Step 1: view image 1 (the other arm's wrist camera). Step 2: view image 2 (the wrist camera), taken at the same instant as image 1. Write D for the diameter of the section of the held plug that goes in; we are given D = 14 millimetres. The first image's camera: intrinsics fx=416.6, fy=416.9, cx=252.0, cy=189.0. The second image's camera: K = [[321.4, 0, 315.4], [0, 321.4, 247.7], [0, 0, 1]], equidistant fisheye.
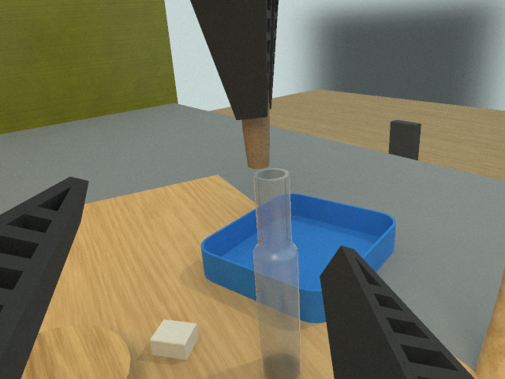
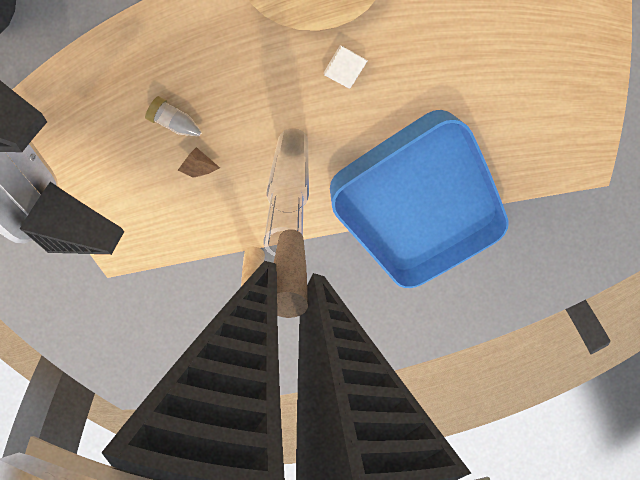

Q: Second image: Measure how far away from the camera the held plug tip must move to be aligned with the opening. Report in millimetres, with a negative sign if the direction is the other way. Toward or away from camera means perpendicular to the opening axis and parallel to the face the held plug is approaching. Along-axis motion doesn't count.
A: 6.0
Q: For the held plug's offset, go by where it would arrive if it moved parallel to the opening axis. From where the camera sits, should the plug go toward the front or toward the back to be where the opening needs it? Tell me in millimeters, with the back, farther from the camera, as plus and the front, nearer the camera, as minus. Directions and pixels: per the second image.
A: +6.0 mm
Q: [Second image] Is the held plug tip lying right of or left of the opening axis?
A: right
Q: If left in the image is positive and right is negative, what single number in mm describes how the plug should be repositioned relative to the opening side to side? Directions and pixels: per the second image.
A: +3.6 mm
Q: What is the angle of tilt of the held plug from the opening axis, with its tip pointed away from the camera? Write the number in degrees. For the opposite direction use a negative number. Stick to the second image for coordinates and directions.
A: 0
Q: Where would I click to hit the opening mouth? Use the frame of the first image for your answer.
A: (271, 174)
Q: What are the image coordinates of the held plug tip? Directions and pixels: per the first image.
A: (258, 165)
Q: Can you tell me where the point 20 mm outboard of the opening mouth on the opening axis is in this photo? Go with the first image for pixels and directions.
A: (269, 137)
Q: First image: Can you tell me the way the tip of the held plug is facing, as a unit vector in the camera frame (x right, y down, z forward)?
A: [0.07, 0.92, 0.37]
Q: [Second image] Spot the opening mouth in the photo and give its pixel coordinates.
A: (283, 243)
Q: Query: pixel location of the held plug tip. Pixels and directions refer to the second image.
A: (291, 239)
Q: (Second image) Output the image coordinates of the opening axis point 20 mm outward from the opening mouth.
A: (280, 272)
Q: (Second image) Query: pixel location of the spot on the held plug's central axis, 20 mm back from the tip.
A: (289, 269)
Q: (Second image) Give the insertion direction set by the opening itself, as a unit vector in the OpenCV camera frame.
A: [-0.02, -0.64, 0.77]
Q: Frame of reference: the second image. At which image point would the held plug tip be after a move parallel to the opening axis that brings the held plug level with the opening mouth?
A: (291, 233)
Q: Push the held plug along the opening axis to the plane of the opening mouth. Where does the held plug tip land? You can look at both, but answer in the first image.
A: (259, 173)
